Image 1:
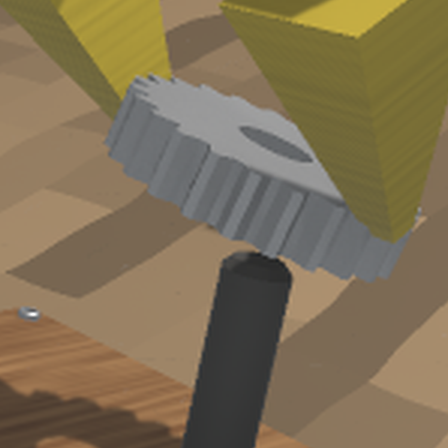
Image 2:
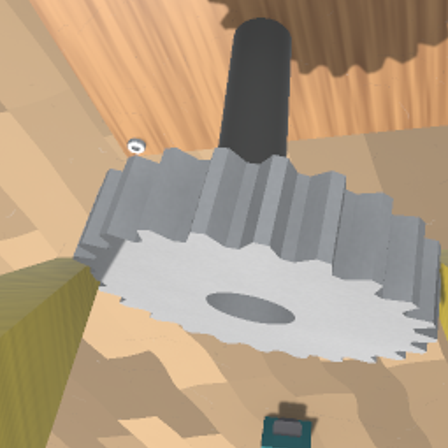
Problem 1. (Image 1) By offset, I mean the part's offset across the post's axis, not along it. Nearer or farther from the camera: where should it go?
nearer
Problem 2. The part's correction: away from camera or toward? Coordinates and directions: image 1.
Toward the camera.
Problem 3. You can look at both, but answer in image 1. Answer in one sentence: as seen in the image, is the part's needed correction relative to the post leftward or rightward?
Its needed correction is rightward.
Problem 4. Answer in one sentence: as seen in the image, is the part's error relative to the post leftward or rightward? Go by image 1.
Its error is leftward.
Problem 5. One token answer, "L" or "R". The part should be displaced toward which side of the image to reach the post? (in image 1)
R
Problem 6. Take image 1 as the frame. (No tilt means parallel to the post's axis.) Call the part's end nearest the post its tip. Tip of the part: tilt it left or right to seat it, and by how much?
Right by 12°
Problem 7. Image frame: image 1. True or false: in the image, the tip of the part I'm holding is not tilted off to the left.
False
